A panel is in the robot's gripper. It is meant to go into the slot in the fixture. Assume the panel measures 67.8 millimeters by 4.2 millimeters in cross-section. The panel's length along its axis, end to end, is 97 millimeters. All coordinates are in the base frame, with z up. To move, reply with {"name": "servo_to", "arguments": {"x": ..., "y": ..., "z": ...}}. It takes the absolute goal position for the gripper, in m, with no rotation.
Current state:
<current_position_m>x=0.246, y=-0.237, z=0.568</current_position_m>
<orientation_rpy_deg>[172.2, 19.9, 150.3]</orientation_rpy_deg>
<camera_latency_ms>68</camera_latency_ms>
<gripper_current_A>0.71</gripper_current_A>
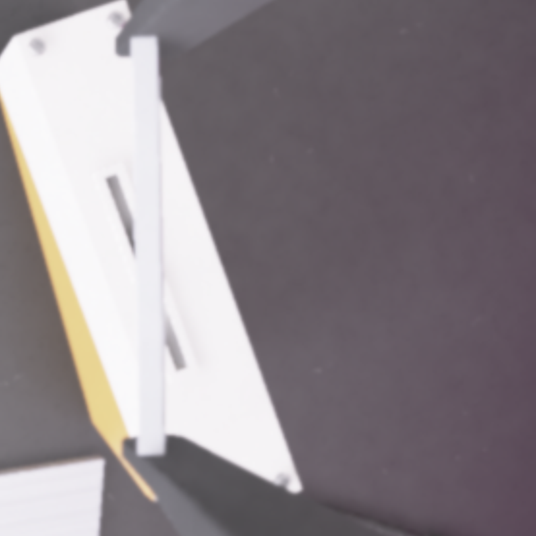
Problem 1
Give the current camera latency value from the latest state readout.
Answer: 68 ms

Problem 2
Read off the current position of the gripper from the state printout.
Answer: x=0.246, y=-0.237, z=0.568
